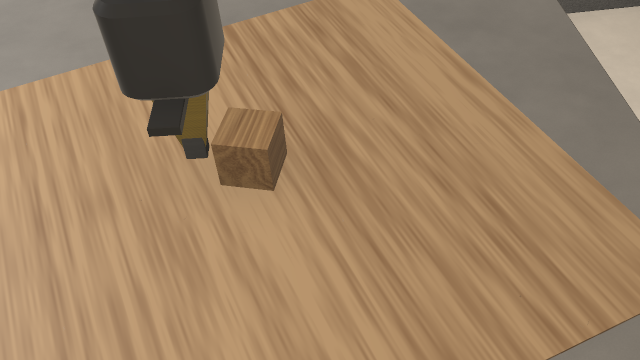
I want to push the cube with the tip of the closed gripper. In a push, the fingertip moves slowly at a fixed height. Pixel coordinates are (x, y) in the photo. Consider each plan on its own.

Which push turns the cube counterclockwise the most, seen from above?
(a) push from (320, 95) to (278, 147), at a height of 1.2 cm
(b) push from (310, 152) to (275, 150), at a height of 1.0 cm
(b)
